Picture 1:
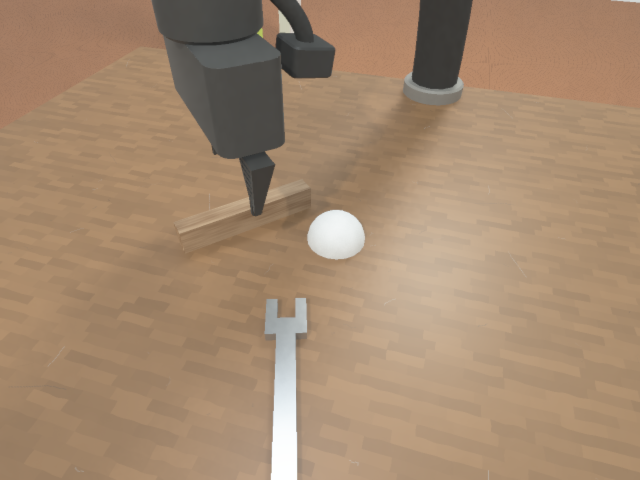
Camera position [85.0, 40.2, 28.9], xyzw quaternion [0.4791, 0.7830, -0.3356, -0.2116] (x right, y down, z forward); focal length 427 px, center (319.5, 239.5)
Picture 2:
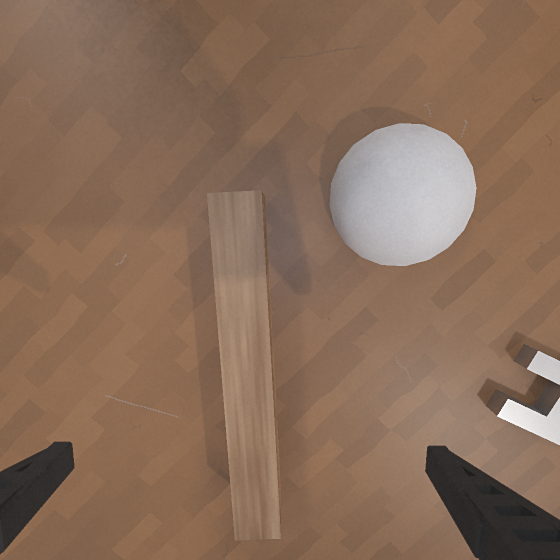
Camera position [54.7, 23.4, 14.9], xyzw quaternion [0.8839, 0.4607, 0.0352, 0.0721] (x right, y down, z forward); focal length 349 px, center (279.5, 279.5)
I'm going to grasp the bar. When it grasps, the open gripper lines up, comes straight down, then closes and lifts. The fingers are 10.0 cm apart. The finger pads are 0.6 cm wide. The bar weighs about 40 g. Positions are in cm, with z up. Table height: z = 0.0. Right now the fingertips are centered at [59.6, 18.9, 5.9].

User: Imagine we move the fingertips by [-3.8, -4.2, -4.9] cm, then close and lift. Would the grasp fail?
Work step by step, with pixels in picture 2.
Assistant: Open fingertips: [8, 361] and [245, 363]
Their height above the table: 0.9 cm
Way in: a finger hits the bar at [242, 388].
Answer: Yes

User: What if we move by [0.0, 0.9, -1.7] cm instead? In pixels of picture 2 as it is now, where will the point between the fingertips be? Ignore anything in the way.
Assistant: [275, 409]

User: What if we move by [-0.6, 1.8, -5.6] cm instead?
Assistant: [286, 340]

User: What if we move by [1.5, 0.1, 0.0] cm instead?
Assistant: [283, 494]
